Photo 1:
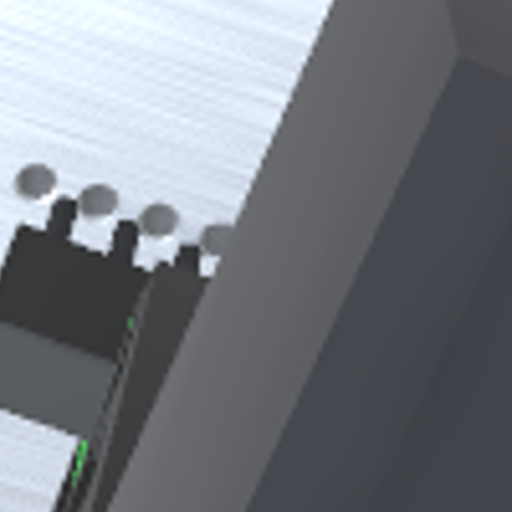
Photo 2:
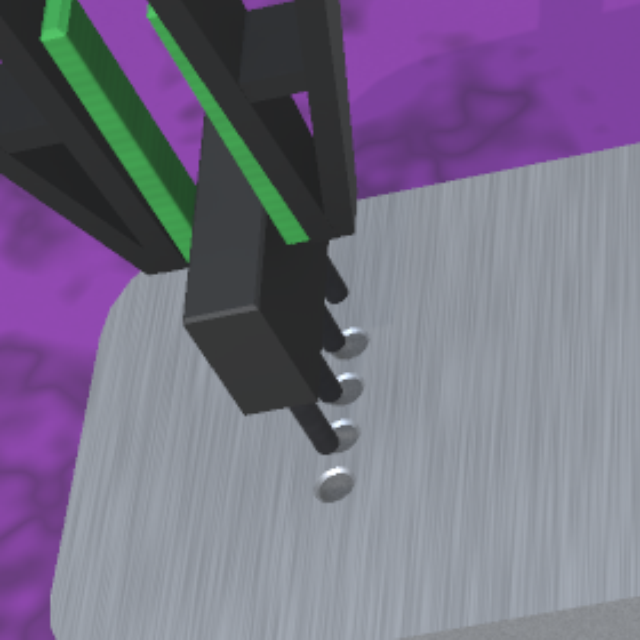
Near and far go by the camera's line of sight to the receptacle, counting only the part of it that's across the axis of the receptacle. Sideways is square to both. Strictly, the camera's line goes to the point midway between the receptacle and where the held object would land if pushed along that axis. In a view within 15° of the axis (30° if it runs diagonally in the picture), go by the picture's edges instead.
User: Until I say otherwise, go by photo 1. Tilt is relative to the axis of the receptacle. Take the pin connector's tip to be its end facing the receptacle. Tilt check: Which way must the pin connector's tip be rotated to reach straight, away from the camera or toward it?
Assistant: The tip must be rotated 2° toward the camera.

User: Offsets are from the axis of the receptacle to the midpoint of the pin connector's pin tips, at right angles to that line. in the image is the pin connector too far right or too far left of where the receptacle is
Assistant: too far right

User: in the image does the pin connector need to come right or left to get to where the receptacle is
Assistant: left

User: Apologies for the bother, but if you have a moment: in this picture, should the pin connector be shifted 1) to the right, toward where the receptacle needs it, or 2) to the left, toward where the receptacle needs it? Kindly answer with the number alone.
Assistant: 2

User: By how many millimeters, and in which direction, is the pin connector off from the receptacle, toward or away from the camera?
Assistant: 0.8 mm away from the camera

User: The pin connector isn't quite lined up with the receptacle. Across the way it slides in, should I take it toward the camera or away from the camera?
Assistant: toward

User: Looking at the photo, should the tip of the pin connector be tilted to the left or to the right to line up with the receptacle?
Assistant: To the left.

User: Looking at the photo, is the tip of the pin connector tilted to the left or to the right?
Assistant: To the right.
